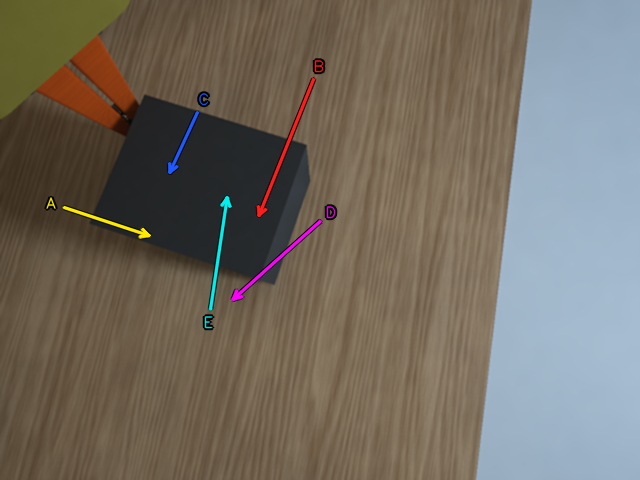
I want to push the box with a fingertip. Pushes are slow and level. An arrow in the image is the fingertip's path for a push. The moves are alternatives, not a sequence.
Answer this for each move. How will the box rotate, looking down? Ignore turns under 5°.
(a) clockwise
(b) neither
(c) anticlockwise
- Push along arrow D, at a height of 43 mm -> a
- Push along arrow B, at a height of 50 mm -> a
